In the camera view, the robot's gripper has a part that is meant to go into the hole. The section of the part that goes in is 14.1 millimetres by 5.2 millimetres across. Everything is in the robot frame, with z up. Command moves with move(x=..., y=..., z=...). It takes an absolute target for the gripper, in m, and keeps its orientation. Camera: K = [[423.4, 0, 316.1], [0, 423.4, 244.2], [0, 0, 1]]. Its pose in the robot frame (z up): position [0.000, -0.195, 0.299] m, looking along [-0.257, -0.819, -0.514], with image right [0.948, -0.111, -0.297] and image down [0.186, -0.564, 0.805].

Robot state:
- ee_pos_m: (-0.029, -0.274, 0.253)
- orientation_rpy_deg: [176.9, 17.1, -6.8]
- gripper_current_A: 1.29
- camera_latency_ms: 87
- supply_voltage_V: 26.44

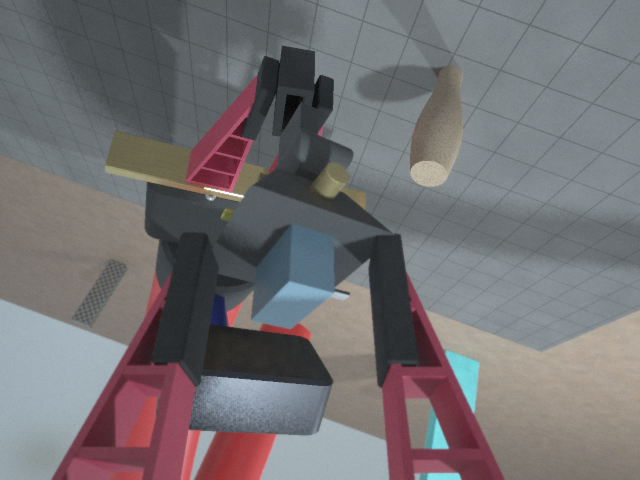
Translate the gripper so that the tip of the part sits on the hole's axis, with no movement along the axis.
move(x=-0.034, y=-0.287, z=0.254)
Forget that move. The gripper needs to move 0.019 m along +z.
move(x=-0.029, y=-0.274, z=0.272)
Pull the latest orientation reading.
[176.9, 17.1, -6.8]
